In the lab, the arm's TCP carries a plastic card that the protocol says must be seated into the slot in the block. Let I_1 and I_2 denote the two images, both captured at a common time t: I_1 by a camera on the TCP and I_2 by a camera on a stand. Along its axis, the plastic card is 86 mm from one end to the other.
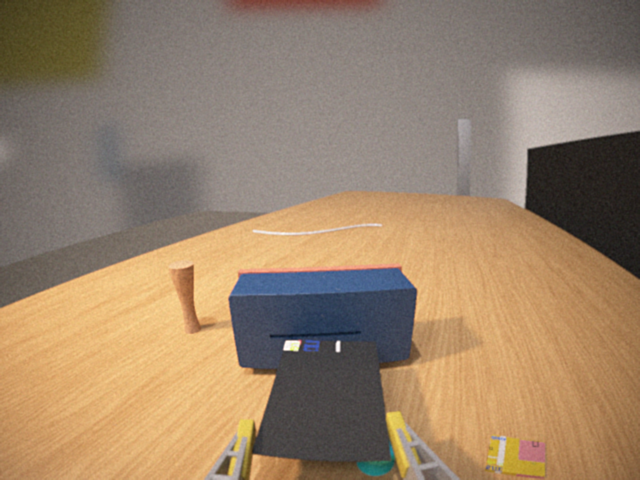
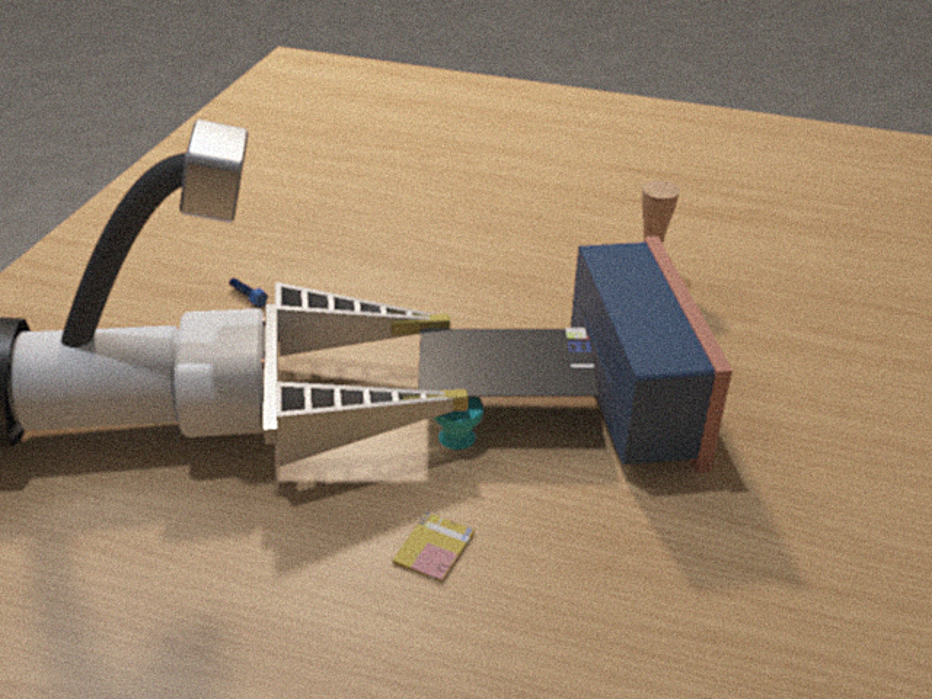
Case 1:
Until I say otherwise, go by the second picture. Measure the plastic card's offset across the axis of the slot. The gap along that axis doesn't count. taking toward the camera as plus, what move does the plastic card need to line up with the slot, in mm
-5.4 mm

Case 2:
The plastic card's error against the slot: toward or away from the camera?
Toward

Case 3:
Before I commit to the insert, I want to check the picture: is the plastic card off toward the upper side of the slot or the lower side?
It's off toward the lower side in the picture.

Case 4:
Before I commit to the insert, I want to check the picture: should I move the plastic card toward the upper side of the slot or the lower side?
Move it toward the upper side in the picture.

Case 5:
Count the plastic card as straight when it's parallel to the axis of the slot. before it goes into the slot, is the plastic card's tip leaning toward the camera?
yes

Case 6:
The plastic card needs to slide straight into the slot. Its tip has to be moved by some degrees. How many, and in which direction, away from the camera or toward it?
6 degrees, away from the camera.

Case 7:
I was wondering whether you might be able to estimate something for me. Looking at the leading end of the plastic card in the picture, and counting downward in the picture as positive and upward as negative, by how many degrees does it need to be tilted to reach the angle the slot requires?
-4°

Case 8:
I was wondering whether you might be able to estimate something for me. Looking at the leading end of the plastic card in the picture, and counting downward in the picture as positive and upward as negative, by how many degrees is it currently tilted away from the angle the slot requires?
+4°
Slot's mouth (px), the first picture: [315, 335]
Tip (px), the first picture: [330, 341]
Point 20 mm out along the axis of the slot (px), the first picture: [316, 354]
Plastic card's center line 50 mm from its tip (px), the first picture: [325, 399]
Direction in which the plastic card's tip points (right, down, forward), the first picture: [0.08, -0.26, 0.96]
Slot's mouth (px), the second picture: [596, 345]
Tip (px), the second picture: [592, 360]
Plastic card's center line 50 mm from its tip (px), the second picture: [491, 361]
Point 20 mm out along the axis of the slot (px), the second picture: [557, 347]
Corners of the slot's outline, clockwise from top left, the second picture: [583, 310], [610, 377], [609, 382], [583, 315]
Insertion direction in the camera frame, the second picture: [0.99, -0.07, 0.12]
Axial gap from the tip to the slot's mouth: 3.6 mm
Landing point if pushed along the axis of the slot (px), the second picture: [600, 360]
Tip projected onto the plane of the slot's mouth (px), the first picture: [330, 338]

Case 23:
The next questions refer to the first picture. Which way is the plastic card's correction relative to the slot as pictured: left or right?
Left

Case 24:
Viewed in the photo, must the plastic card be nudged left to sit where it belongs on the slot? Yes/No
Yes
